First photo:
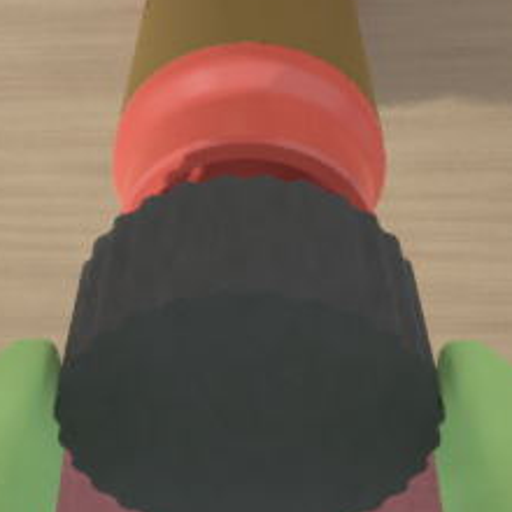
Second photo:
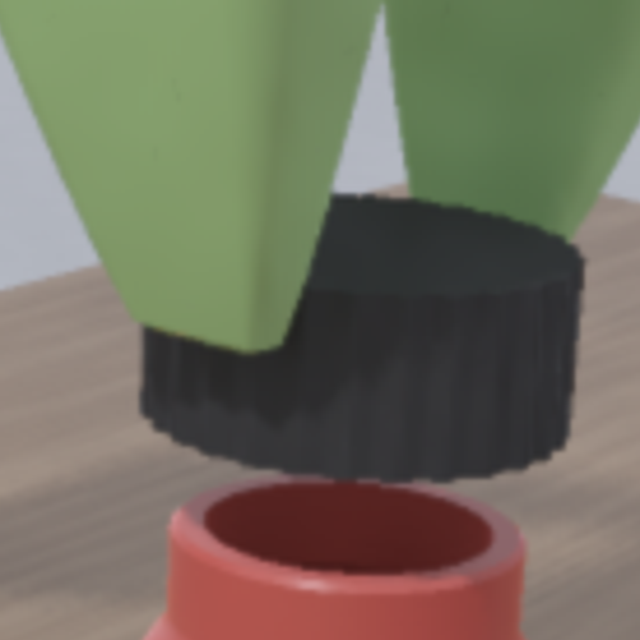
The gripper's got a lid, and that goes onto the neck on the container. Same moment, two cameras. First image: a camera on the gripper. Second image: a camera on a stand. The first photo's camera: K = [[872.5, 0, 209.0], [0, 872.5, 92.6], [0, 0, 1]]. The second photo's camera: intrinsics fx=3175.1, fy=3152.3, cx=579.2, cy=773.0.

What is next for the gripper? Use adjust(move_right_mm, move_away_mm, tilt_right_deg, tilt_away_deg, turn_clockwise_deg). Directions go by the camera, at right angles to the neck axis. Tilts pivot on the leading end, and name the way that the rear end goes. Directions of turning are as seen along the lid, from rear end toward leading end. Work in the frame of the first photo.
adjust(0.1, -0.1, -1, 0, 0)

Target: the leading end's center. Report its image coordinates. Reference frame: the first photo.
(246, 306)

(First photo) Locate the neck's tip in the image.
(247, 243)

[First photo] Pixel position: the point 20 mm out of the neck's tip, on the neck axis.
(246, 367)

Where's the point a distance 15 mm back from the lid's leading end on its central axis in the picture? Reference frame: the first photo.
(247, 412)

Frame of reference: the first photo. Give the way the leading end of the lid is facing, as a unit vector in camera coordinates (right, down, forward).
[0.03, -0.55, 0.84]

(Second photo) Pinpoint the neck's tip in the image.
(349, 526)

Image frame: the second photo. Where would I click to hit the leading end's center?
(355, 418)

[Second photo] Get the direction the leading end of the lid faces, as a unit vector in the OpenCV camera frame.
[-0.09, 0.92, 0.38]

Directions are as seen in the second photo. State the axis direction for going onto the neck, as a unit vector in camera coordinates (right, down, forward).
[-0.08, 0.92, 0.39]

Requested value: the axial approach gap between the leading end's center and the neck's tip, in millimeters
10.8 mm

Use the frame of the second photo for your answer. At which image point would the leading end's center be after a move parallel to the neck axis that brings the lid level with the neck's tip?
(349, 526)

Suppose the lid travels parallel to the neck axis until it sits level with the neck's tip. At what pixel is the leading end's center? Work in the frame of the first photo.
(247, 243)
